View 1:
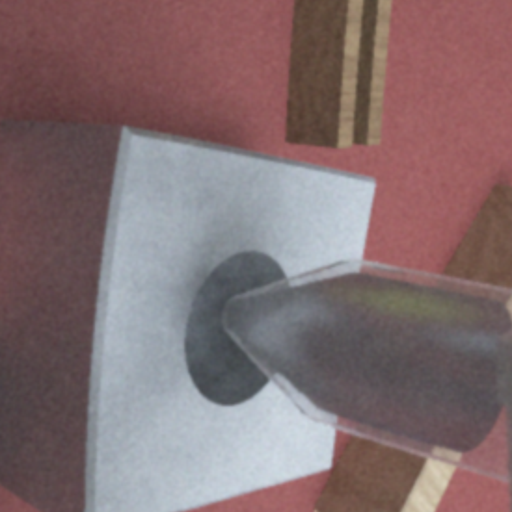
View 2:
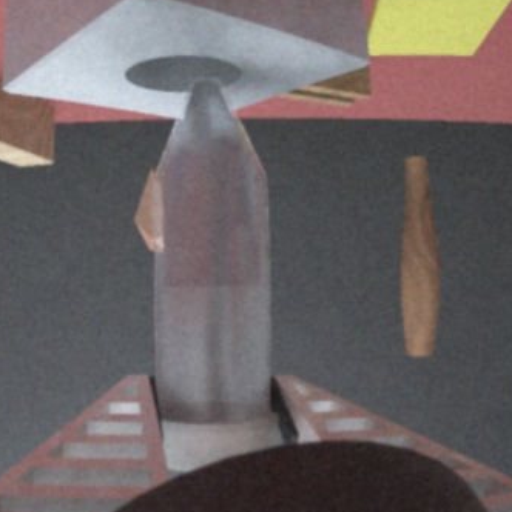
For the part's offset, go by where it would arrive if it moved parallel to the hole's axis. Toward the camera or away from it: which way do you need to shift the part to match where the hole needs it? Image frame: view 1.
Away
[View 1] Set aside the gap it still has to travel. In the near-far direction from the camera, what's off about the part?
It's too near the camera.
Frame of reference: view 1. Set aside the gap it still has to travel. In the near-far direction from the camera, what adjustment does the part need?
Move it farther from the camera.
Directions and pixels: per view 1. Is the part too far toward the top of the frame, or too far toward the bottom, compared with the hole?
Too far toward the top
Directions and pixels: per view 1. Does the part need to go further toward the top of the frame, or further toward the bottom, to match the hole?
Further toward the bottom
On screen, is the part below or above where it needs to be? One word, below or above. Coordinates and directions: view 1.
above
